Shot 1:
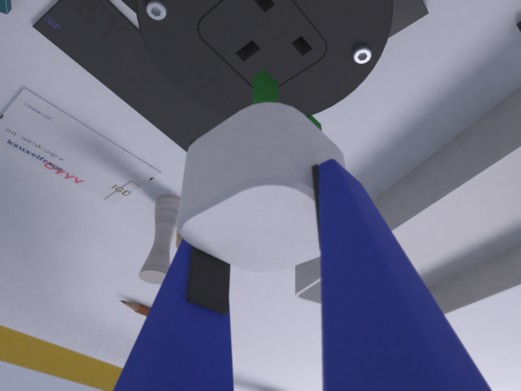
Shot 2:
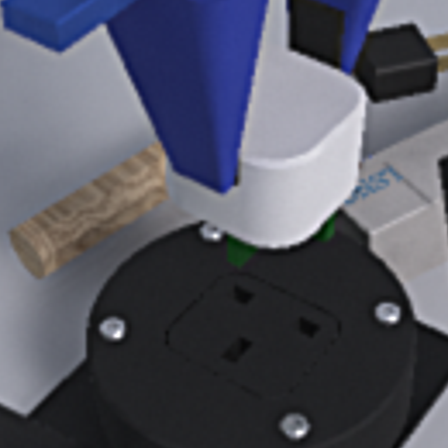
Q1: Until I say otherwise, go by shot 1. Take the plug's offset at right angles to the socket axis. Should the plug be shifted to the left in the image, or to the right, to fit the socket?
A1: It should be shifted to the left.
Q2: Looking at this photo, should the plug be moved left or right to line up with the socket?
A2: It should be moved left.
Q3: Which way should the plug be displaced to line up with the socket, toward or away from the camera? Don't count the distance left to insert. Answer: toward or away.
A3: toward
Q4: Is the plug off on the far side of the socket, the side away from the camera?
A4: Yes
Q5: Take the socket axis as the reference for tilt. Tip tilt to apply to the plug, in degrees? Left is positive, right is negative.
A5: -3°
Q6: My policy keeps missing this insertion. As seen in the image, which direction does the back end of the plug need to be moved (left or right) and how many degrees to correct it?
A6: Left, 3 degrees
